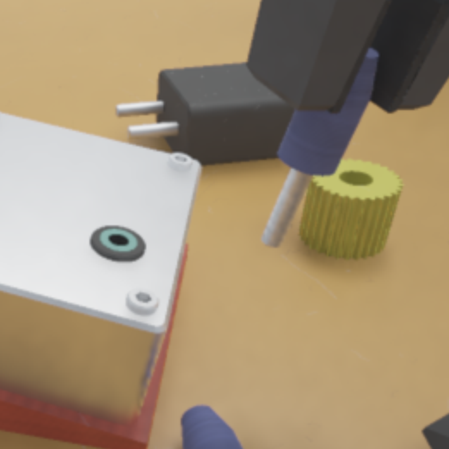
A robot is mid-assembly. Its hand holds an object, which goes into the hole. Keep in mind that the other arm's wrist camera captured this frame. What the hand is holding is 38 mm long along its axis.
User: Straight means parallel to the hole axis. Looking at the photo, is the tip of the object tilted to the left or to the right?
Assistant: To the left.
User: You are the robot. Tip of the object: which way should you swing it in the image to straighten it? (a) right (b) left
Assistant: a
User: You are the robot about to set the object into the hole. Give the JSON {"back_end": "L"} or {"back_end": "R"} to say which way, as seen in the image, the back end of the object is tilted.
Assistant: {"back_end": "R"}
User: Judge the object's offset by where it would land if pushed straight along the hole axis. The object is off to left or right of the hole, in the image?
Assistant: Right
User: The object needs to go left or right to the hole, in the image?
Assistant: Left
